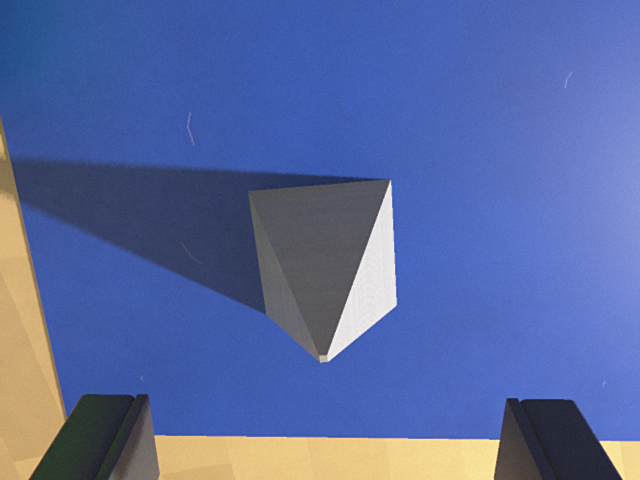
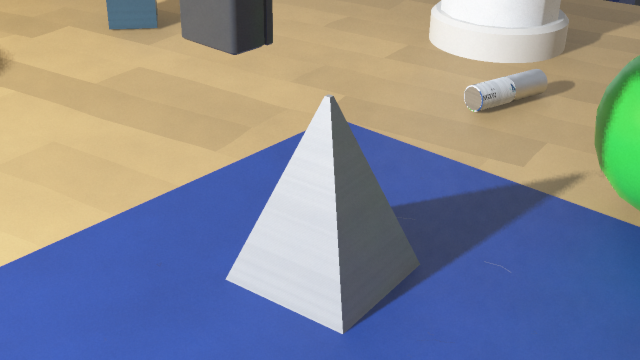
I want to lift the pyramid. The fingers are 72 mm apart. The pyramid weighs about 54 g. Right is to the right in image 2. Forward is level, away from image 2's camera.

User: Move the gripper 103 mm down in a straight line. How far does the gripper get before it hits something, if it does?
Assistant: About 79 mm
